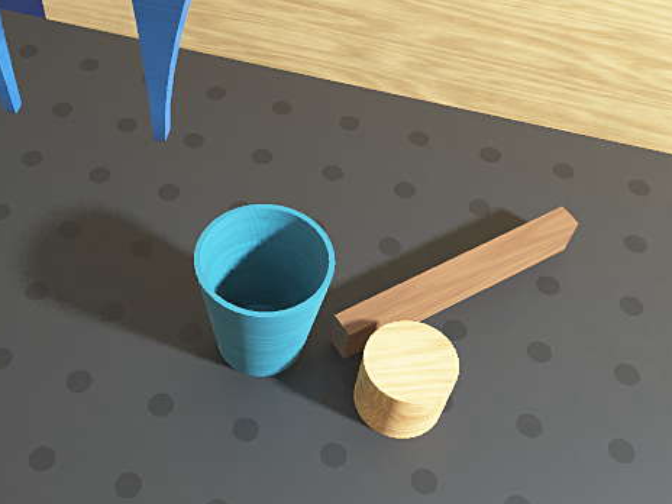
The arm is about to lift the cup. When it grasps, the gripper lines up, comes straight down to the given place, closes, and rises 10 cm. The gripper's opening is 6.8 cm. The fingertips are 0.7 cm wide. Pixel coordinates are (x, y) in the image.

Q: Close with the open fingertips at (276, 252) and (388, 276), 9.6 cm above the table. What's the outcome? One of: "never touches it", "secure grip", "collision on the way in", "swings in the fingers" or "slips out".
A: never touches it
